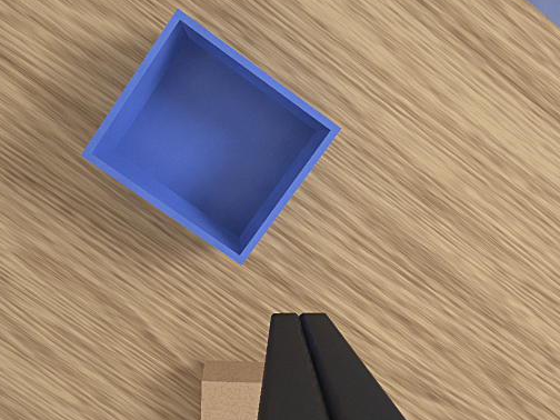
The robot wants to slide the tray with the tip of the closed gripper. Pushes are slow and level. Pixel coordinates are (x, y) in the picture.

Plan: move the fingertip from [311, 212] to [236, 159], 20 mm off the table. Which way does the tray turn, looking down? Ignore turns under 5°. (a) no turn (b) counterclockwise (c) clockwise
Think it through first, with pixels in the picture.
In the picture, it goes mostly left.
The center of mass is at [213, 141].
The push's line passes through the center of mass.
Pushing left, through the center of mass, slides it with almost no turn.
Answer: a
